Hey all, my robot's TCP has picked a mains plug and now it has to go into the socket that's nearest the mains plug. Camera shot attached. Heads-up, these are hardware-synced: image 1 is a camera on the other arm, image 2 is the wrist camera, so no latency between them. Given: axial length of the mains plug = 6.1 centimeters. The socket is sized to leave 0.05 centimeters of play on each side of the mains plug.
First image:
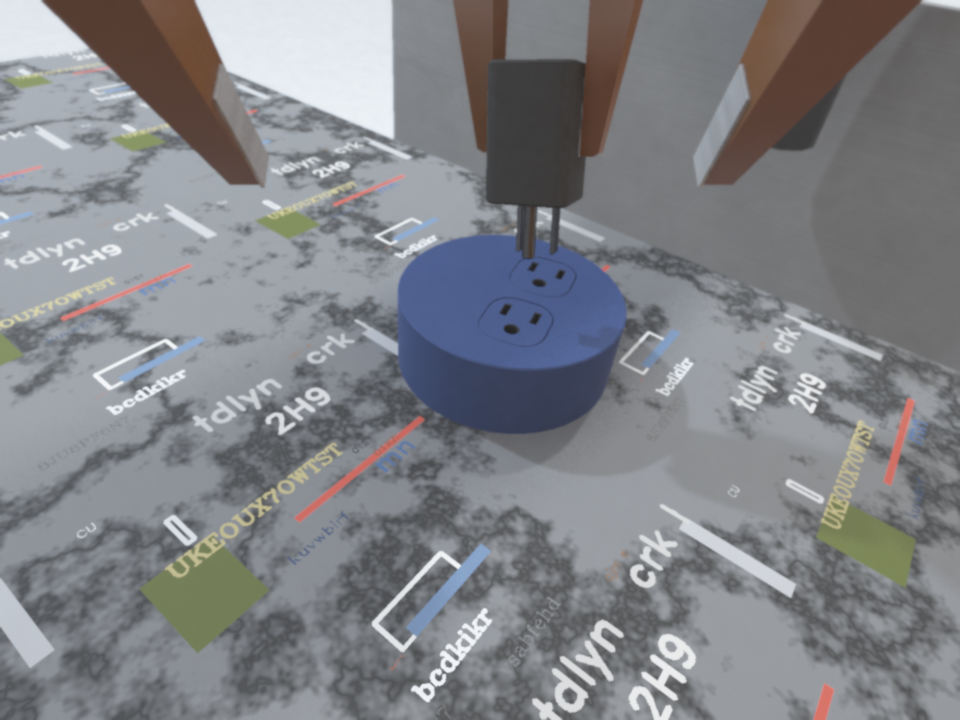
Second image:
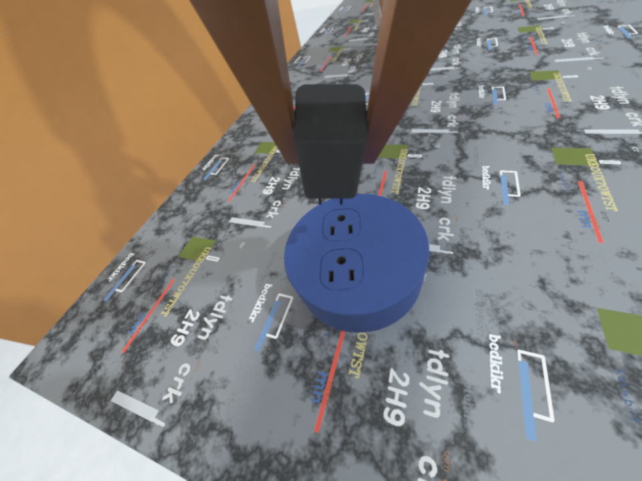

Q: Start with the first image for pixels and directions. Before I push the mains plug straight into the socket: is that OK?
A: Not yet. Tilt the mains plug's upper end 6° right and 18° toward the camera, pivoting on its leading end. Move the mains plug 2.1 mm left and 0.6 mm away from the camera. Then guide it straight in.
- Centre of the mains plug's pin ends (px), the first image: x=532, y=254
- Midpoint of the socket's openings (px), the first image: x=516, y=320
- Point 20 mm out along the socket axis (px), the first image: x=523, y=278
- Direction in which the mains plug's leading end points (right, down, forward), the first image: [-0.02, 0.92, 0.39]
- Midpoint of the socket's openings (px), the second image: x=341, y=224
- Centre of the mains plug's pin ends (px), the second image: x=330, y=193
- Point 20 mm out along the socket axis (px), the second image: x=336, y=204
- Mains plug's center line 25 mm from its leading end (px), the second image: x=330, y=168
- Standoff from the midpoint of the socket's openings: 30.8 mm
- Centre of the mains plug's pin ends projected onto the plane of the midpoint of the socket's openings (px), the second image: x=338, y=224
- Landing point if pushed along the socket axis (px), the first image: x=521, y=322
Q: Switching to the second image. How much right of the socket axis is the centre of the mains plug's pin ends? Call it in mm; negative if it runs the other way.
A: -2.1
